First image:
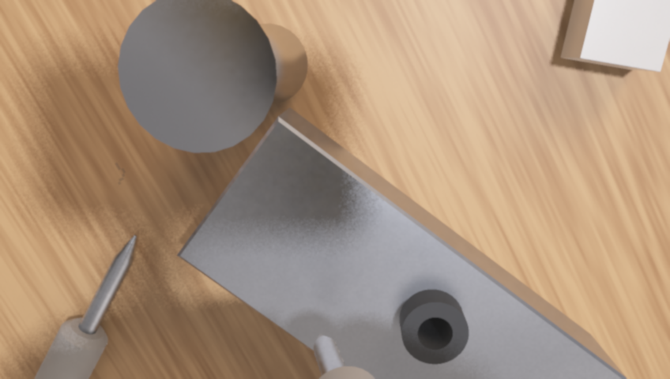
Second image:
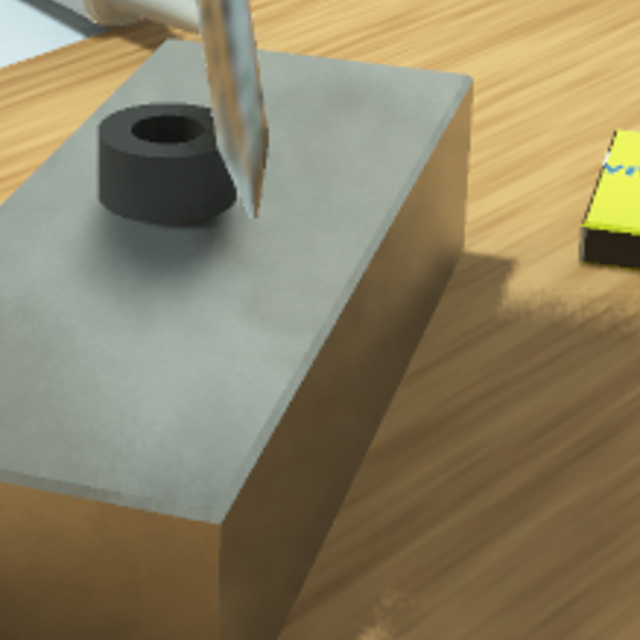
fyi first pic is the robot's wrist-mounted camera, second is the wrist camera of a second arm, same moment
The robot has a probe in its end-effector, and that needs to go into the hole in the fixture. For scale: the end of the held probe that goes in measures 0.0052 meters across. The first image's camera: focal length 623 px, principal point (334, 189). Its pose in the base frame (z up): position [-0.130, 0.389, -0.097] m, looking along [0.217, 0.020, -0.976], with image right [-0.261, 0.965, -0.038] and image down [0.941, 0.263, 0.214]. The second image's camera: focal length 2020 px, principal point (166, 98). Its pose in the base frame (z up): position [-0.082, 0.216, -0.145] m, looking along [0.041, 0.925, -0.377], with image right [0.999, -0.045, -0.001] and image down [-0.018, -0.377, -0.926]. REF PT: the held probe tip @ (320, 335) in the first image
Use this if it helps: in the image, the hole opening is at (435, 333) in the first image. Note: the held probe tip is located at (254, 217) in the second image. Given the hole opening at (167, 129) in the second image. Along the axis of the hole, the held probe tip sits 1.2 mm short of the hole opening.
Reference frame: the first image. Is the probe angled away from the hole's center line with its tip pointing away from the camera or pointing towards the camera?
Away
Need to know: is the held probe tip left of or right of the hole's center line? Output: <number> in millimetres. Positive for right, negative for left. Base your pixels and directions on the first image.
-26.8
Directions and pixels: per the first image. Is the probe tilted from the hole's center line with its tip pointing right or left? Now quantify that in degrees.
Left, 11 degrees
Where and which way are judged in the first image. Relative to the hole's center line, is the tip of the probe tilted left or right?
Left
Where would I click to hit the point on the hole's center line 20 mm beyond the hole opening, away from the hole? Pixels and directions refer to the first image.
(446, 377)
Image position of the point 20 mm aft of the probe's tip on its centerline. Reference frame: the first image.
(333, 370)
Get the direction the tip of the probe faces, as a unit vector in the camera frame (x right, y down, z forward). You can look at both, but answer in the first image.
[-0.16, -0.12, 0.98]
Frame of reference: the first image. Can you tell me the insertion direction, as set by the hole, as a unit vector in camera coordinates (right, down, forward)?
[0.04, -0.21, 0.98]
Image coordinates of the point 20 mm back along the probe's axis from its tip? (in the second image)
(226, 24)
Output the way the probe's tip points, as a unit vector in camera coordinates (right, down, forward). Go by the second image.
[0.15, 0.96, 0.22]
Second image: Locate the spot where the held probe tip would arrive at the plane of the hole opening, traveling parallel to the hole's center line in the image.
(254, 228)
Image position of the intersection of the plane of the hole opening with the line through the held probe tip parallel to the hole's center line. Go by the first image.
(320, 333)
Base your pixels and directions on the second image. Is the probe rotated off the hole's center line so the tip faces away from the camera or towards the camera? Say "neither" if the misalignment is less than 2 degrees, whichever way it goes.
Towards
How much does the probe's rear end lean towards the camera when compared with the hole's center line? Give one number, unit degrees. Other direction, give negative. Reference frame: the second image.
-9
